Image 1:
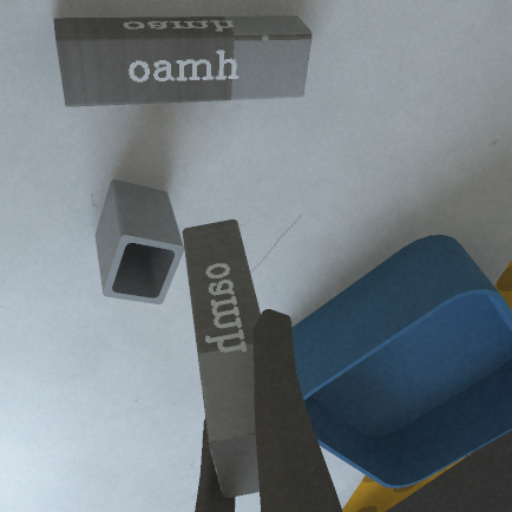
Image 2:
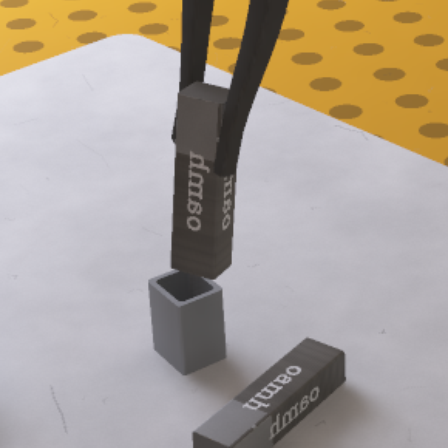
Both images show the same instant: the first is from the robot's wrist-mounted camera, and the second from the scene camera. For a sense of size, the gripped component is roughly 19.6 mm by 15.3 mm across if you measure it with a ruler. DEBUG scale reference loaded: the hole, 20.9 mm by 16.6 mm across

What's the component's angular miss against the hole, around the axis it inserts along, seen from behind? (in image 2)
30 degrees counterclockwise
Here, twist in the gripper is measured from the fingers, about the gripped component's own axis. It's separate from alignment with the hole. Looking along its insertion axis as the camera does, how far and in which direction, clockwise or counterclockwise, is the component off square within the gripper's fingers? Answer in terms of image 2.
It's 30° counterclockwise off square in the fingers.
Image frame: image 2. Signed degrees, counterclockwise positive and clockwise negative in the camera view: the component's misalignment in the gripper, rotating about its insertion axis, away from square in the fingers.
30°
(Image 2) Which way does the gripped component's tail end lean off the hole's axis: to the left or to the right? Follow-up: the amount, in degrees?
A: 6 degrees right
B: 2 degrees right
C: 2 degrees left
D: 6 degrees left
A
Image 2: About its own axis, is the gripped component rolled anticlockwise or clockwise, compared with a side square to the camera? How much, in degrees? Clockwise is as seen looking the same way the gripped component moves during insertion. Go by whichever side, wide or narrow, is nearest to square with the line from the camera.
27 degrees clockwise
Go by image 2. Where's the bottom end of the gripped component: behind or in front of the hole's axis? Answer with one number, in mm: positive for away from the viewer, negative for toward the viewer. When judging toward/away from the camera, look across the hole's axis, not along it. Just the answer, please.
-30.2
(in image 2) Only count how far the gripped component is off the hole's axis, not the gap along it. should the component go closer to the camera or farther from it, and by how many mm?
farther from the camera, 30.2 mm
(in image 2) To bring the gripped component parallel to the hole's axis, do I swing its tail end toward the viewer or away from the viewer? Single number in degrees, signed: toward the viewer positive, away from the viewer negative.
3
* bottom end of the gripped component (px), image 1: (215, 252)
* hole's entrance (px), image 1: (143, 271)
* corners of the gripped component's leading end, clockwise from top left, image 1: (181, 228), (237, 217), (246, 275), (194, 285)
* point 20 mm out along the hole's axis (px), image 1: (151, 311)
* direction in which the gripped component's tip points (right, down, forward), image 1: [-0.14, -0.69, 0.71]
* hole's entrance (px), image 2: (184, 284)
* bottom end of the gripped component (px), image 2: (200, 266)
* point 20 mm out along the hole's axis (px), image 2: (181, 242)
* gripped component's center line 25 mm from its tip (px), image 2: (203, 207)
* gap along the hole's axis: 26.4 mm
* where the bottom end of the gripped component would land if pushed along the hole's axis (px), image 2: (205, 323)
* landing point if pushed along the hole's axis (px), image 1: (197, 201)
